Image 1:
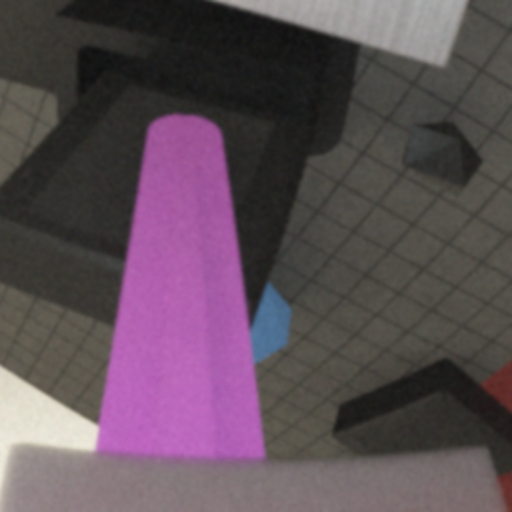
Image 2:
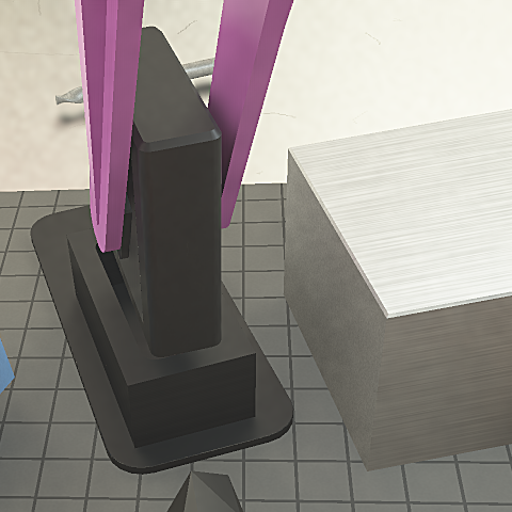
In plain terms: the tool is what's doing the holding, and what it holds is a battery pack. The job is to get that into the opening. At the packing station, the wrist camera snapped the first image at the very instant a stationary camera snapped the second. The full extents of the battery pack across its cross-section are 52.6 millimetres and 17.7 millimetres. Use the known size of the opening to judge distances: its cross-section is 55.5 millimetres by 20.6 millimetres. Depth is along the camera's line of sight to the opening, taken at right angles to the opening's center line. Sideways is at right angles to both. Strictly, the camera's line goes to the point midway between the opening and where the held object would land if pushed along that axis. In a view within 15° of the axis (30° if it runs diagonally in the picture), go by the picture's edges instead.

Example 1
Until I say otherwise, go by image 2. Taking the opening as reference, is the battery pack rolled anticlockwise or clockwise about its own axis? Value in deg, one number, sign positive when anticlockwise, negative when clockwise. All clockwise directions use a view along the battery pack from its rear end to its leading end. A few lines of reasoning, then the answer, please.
Across its leading end, its midline runs from (133, 295) to (189, 283)
Matched to the opening, that would run from (133, 295) to (188, 283)
So it's rolled about 2° clockwise
Final answer: -2

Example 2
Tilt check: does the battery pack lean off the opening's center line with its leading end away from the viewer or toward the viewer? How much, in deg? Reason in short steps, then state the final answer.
If it were straight, the battery pack would be seen about 51° from end-on
It's seen about 50° from end-on
Its rear end leans 51 - 50 = 1° toward the viewer, so its leading end points away from the viewer
Final answer: 1° away

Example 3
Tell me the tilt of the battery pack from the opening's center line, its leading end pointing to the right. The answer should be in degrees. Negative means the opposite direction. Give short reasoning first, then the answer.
Leading end at (161, 289)
50 mm back along its center line: (152, 118)
If it were straight, that would be at (147, 116)
The difference has a component of 4.2 px to the right
At about 4.44 px/mm, that's 4.2 / 4.44 = 0.9 mm
Its rear end leans asin(0.9 / 50) = 1° that way, so its leading end points to the left
Final answer: -1

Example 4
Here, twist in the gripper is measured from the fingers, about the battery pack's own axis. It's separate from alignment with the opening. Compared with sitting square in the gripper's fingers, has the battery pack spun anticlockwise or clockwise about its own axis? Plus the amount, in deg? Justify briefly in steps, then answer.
Across its leading end, its midline runs from (133, 295) to (189, 283)
Square in the fingers, that would run from (133, 295) to (188, 283)
So it's rolled about 2° clockwise
Final answer: 2° clockwise

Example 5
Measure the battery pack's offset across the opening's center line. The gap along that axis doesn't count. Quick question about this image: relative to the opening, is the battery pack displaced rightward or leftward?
It's displaced rightward.

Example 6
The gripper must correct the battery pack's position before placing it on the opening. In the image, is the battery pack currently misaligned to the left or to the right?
To the right

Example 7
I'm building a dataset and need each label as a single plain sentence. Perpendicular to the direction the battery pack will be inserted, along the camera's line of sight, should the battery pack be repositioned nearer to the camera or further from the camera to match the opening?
It should be repositioned further from the camera.

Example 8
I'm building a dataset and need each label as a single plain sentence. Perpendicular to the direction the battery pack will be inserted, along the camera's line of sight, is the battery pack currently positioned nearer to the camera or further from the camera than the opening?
It is positioned nearer to the camera.
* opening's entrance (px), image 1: (175, 101)
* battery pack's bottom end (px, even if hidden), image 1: (202, 124)
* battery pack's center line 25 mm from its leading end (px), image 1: (167, 184)
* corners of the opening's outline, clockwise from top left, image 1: (76, 42), (288, 90), (276, 160), (77, 109)
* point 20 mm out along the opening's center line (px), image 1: (144, 143)
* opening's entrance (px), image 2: (153, 288)
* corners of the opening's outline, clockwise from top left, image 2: (92, 241), (159, 225), (223, 343), (145, 362)
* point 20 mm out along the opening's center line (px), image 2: (147, 228)
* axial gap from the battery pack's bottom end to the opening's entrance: 6.9 mm
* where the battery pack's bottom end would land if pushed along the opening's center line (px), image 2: (163, 309)
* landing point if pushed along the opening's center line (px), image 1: (211, 110)

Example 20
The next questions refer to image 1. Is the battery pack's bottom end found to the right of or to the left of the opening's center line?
right

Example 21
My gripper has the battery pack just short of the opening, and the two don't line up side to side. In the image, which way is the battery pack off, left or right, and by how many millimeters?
Right, 8.8 mm
